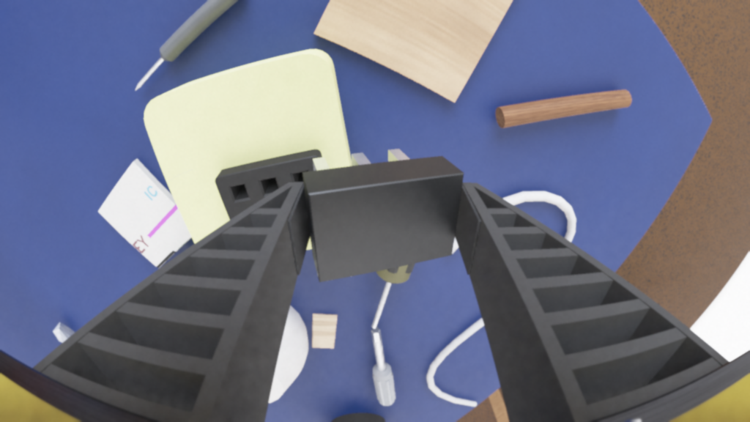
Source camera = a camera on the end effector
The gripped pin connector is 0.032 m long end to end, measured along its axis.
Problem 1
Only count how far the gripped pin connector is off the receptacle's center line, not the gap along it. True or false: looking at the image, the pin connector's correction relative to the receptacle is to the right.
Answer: False
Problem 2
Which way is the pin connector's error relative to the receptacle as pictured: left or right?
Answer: Right
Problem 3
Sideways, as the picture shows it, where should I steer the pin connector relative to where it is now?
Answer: Further left
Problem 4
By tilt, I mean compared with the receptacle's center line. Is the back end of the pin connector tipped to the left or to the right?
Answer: right
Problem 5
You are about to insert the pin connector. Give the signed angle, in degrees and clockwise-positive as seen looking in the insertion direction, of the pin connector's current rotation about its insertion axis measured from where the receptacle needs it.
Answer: +8°
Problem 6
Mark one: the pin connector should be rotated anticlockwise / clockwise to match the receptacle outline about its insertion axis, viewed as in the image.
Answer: anticlockwise
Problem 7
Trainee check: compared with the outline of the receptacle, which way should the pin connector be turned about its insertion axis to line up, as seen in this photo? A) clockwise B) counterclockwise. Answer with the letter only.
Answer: B
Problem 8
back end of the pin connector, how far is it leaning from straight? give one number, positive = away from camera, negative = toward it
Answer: -2°
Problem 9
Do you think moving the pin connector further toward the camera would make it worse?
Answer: Yes
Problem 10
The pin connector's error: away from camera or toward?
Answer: Toward the camera.
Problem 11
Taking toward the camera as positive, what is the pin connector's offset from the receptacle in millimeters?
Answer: 18 mm
